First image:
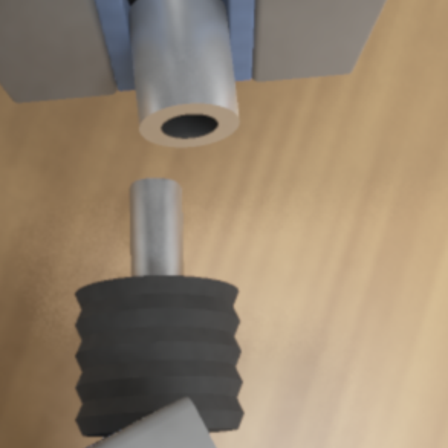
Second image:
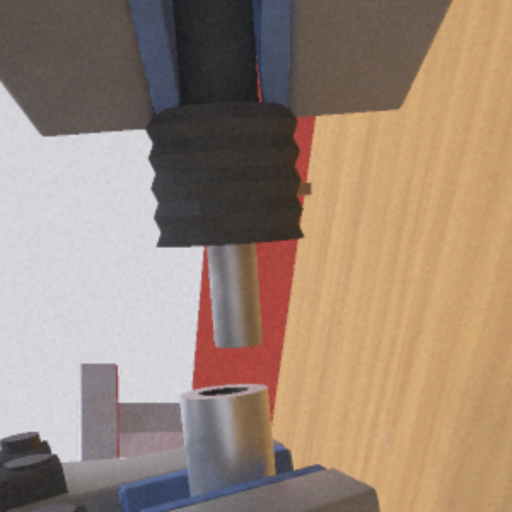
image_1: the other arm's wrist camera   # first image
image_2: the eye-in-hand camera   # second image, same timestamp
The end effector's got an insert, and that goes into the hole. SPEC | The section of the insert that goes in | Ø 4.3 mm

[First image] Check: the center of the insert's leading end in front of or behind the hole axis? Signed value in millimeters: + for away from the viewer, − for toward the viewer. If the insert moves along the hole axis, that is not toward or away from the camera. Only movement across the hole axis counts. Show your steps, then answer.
The first image: tip at (155, 186), hole at (189, 126)
The second image: tip at (238, 344), hole at (223, 391)
Let g be the gap along the axis, d the offset away from the first image's camera, and s the offset to the right in the first image
s ≈ -3.3 mm
In the first image it looks 4.5 mm out along the axis: 0.91 g + 0.42 d + 0.01 s = 4.5
In the second image it looks 1.8 mm across the axis (right is positive): 0.97 d - 0.23 s = 1.8
Solving: g = 4.5 mm, d = 1.1 mm
Answer: 1.1

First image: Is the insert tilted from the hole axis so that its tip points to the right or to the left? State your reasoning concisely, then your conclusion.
Tip at (155, 186)
10 mm back along its center line: (158, 306)
If it were straight, that would be at (167, 305)
The difference has a component of 8.9 px to the left
At about 12.63 px/mm, that's 8.9 / 12.63 = 0.7 mm
Its tail end leans asin(0.7 / 10) = 4° that way, so its tip points to the right
Answer: right

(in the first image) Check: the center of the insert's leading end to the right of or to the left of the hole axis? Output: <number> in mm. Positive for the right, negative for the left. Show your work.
Tip at (155, 186), hole at (189, 126)
Gap along the axis ≈ 4.5 mm
Pushed straight in, it lands at (150, 135)
Its miss has a component of 40.2 px to the left
Scale that way ≈ 12.15 px/mm
Offset = 40.2 / 12.15 = 3.3 mm
Answer: -3.3
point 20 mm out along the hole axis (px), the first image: (216, 366)
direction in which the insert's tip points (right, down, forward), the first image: [-0.05, -0.98, 0.18]
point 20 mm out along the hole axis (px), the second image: (201, 172)
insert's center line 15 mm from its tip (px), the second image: (225, 172)
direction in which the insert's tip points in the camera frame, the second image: [0.06, 0.98, 0.21]
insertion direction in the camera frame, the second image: [0.09, 0.99, 0.15]
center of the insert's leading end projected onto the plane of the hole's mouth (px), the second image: (243, 393)

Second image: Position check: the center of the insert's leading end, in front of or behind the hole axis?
in front

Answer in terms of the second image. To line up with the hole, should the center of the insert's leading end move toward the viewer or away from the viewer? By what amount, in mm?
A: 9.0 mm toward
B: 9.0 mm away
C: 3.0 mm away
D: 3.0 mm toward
C

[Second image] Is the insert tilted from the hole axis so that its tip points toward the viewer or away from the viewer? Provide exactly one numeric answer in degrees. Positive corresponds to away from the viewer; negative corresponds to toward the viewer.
4

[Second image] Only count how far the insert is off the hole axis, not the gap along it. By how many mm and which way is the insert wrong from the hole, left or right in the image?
1.8 mm right

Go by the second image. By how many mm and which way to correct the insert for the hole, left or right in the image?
1.8 mm left
